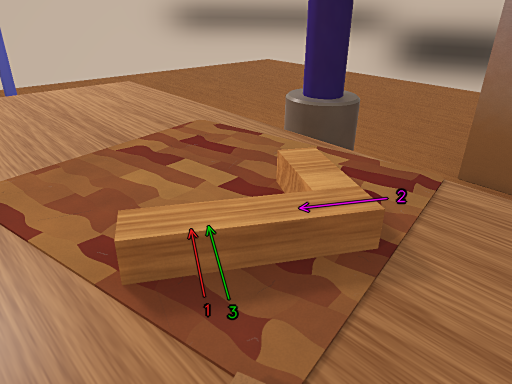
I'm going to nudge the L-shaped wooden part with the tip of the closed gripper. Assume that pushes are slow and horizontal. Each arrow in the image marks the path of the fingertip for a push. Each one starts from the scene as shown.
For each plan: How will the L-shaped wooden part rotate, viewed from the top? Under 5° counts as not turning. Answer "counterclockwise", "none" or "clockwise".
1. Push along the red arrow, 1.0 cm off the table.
clockwise
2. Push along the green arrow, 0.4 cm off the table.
clockwise
